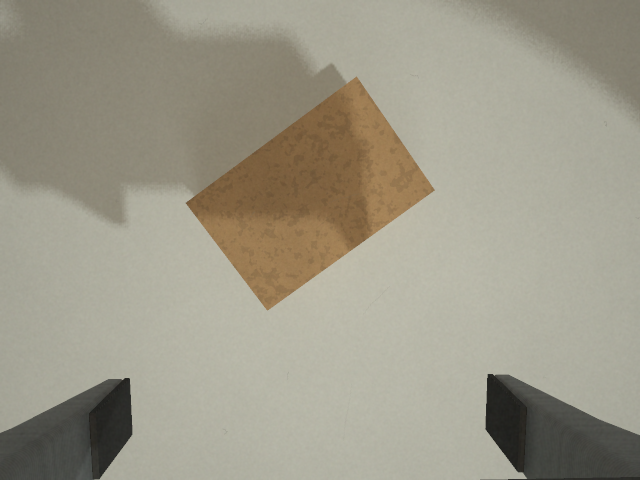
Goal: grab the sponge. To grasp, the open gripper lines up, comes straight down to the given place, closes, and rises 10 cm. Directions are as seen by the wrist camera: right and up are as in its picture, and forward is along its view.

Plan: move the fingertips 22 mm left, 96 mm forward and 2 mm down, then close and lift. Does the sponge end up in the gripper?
No

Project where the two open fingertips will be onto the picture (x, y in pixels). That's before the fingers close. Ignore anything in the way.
(170, 339) and (375, 337)

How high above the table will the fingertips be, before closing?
20 mm
